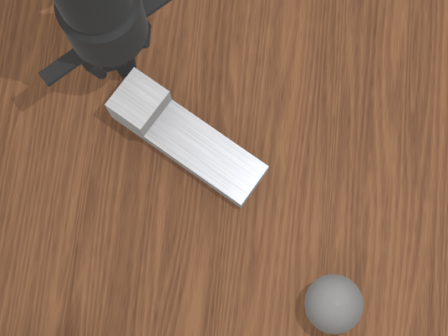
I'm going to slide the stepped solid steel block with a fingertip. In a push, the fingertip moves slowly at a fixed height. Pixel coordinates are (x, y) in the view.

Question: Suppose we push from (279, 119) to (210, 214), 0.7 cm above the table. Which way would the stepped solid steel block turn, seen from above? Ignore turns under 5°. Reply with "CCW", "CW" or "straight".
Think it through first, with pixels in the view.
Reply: In the view, it goes mostly down.
The center of mass is at (175, 130).
The push's line passes right of the center of mass.
Pushing down, right of the center of mass, turns it clockwise.
Answer: CW
